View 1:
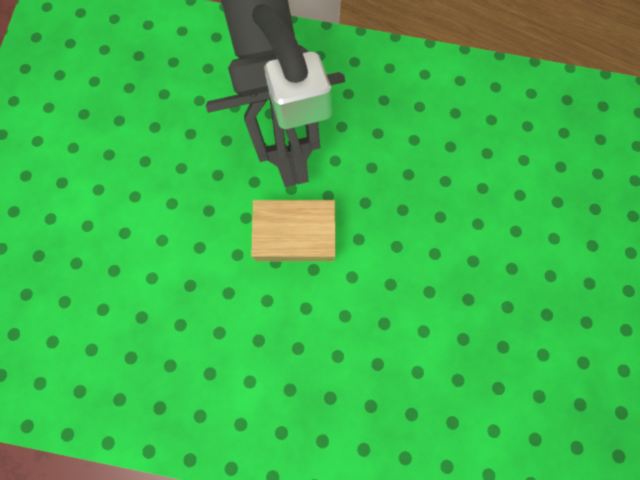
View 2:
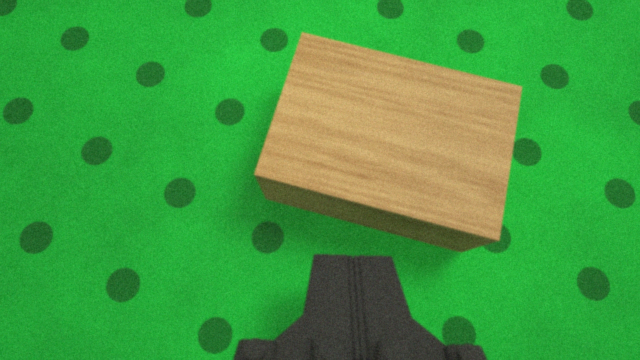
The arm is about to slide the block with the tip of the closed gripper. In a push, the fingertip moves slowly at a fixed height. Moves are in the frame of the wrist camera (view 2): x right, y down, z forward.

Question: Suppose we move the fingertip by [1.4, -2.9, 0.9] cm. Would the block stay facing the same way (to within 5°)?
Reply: No

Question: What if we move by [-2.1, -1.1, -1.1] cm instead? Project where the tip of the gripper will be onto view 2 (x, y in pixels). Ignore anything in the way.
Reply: [269, 245]

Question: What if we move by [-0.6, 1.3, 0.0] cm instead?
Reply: [329, 327]
